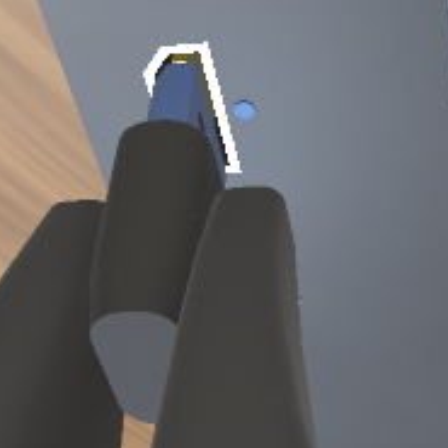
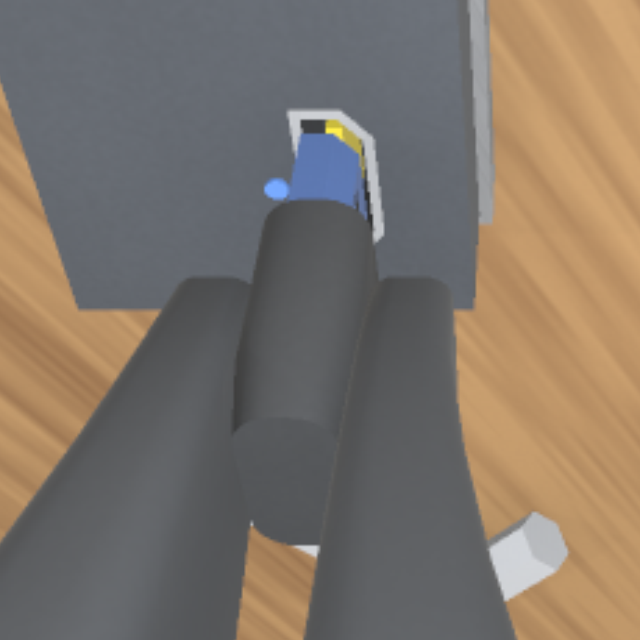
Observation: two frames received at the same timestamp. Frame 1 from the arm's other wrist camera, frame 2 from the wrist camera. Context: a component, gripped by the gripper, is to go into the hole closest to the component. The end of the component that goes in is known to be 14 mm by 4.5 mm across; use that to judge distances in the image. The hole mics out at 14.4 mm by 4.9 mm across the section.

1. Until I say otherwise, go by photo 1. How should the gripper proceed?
It's lined up and straight, so push it straight in.
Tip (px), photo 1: (189, 119)
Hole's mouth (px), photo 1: (190, 112)
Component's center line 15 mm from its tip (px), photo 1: (171, 234)
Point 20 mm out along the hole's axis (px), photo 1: (166, 268)
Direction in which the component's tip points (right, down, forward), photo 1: [0.00, -0.72, 0.69]
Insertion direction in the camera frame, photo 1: [0.00, -0.72, 0.69]
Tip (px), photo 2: (338, 198)
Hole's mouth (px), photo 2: (339, 187)
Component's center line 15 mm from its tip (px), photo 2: (317, 329)
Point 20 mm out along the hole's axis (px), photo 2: (311, 365)
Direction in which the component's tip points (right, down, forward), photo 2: [0.00, -0.72, 0.69]
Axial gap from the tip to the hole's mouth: 1.2 mm
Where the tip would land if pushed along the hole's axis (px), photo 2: (339, 188)
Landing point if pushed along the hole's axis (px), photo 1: (190, 111)
